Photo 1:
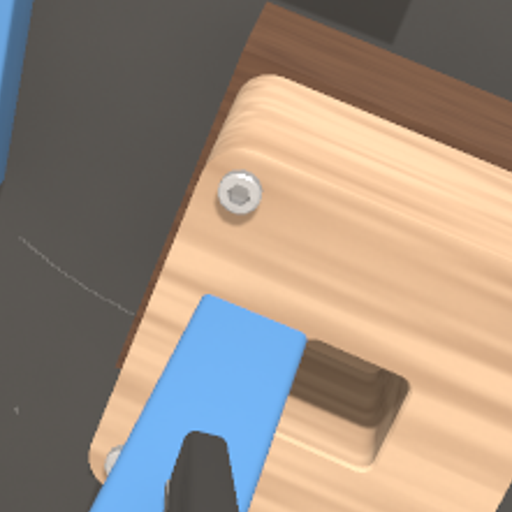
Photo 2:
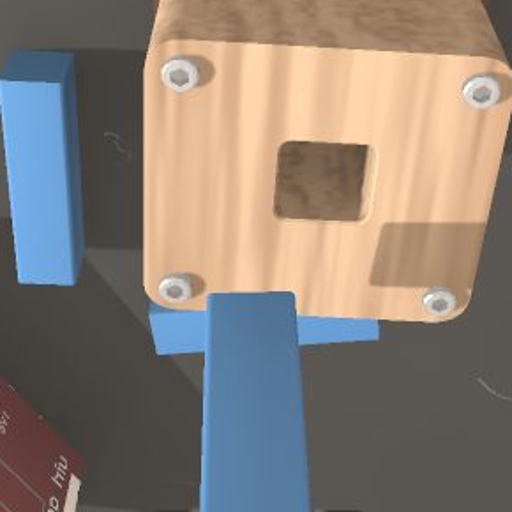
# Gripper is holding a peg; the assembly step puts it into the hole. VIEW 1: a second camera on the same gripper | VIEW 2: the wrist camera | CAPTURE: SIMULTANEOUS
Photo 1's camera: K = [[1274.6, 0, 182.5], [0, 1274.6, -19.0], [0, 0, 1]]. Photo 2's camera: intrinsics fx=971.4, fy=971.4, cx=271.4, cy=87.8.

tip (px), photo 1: (239, 358)
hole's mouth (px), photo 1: (337, 406)
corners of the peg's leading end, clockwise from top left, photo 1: (203, 291), (309, 335), (275, 425), (173, 381)
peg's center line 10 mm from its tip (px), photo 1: (219, 406)
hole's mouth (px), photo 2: (325, 183)
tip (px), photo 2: (251, 323)
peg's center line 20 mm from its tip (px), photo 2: (253, 433)
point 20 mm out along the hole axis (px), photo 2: (331, 265)
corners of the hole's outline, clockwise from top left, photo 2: (281, 141), (378, 146), (367, 224), (274, 219)
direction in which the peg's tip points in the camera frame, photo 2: [-0.03, -0.56, 0.83]
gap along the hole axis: 16.1 mm
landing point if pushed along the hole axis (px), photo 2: (253, 255)
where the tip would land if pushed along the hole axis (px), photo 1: (258, 293)
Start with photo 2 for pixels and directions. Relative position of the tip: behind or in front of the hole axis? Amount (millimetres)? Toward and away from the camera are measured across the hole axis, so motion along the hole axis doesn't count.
14.4 mm behind
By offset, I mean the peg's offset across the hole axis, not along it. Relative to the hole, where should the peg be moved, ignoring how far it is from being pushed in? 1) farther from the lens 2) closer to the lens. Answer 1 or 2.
2
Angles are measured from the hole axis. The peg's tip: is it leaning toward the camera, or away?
toward
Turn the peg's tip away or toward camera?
away
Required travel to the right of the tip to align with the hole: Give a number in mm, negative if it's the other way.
12.2
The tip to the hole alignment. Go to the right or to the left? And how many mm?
12.2 mm right
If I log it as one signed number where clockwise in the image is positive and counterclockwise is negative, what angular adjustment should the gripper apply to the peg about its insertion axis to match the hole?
4°
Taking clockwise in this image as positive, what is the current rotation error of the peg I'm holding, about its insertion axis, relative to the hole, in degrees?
-4°
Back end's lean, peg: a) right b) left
a
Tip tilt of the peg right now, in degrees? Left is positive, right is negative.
+2°
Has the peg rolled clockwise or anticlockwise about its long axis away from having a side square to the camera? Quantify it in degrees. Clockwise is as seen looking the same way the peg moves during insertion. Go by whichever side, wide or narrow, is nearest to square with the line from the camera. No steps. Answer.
0°
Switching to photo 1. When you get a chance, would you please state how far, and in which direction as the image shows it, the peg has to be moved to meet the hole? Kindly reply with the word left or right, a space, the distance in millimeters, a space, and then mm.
right 13.1 mm
